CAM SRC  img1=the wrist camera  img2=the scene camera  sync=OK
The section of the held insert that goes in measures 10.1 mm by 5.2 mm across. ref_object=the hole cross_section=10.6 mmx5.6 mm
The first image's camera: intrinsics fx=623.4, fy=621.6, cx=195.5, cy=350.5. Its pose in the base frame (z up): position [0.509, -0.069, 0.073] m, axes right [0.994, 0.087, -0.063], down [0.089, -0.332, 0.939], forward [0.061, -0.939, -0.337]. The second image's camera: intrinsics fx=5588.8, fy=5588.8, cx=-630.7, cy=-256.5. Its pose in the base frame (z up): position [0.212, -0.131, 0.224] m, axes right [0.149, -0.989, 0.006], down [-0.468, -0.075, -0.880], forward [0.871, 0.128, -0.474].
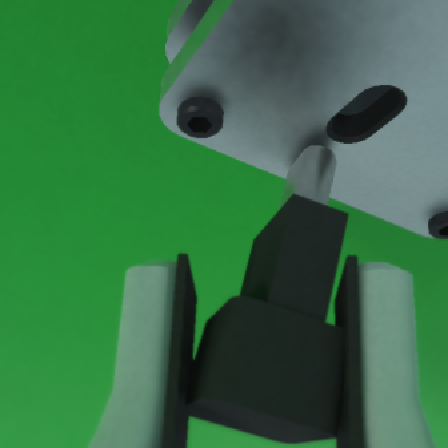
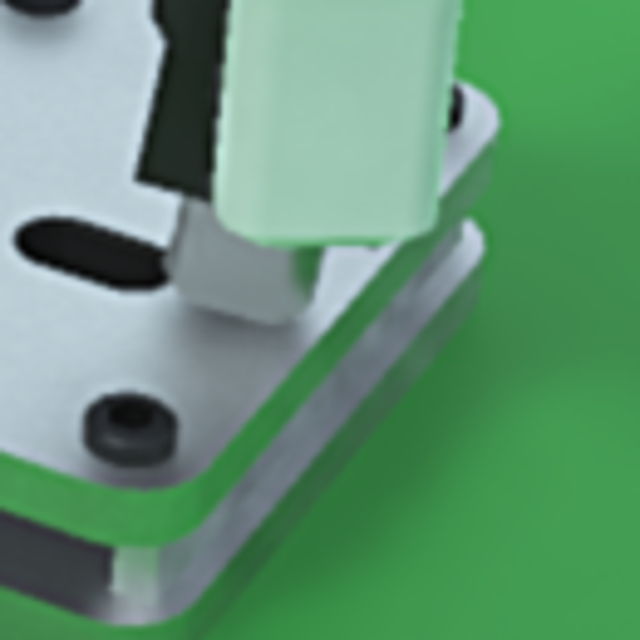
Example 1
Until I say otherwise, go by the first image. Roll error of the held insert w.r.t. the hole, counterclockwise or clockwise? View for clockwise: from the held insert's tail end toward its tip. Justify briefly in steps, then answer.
Across its tip, its midline runs from (298, 157) to (327, 168)
Matched to the hole, that would run from (300, 155) to (324, 169)
So it's rolled about 15° counterclockwise
Answer: Counterclockwise

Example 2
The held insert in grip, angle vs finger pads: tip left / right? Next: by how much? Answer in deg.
11° right

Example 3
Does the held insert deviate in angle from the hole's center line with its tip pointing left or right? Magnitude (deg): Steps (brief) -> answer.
Tip at (312, 162)
30 mm back along its center line: (266, 358)
If it were straight, that would be at (312, 358)
The difference has a component of 46.8 px left
At about 7.76 px/mm, that's 46.8 / 7.76 = 6.0 mm
Its tail end leans asin(6.0 / 30) = 12° that way, so its tip points right
Answer: 12° right

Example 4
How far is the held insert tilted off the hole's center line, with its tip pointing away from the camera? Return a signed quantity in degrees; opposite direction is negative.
-3

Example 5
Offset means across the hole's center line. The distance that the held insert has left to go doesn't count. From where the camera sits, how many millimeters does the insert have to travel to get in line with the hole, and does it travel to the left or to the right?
7.1 mm, to the right

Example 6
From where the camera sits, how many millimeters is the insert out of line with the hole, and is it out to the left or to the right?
7.1 mm, to the left

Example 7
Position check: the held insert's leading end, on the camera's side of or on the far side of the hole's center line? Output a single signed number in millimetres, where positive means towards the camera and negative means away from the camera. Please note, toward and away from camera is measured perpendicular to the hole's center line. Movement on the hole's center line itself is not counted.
-7.7

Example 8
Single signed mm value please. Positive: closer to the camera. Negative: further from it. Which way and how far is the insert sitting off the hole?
-7.7

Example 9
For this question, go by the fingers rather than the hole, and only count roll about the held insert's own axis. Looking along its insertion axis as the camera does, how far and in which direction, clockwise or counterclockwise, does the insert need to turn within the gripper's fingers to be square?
It needs to turn 19° counterclockwise in the fingers.

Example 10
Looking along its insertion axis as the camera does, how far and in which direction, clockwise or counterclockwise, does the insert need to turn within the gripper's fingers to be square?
It needs to turn 19° counterclockwise in the fingers.

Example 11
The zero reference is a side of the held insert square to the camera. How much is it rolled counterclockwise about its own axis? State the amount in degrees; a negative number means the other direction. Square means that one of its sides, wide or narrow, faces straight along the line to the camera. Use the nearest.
-16
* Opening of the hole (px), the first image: (365, 116)
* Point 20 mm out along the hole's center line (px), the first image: (369, 251)
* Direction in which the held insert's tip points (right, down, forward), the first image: [0.25, -0.94, 0.25]
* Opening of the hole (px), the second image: (95, 254)
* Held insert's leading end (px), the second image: (236, 291)
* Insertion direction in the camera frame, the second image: [-0.01, 0.88, 0.47]
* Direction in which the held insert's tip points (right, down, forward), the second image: [-0.08, 0.77, 0.63]
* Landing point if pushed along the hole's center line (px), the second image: (235, 302)
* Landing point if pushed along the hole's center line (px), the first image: (312, 157)

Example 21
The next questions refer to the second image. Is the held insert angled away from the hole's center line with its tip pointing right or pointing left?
Left

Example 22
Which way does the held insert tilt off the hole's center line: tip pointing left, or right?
Left

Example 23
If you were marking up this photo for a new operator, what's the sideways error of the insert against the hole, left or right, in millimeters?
Right, 9.5 mm

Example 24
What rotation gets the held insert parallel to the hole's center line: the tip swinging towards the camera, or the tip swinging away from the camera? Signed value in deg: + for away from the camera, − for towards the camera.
-10
